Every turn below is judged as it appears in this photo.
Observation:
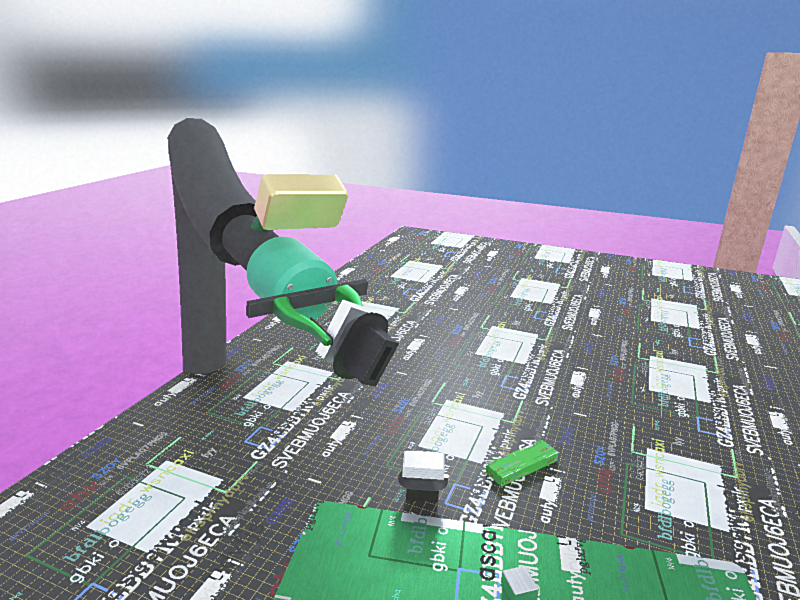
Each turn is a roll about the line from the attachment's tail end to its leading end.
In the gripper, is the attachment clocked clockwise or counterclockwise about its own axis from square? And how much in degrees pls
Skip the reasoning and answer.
27° clockwise
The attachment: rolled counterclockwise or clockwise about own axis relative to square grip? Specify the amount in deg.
27° clockwise
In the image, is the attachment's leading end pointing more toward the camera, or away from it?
Toward
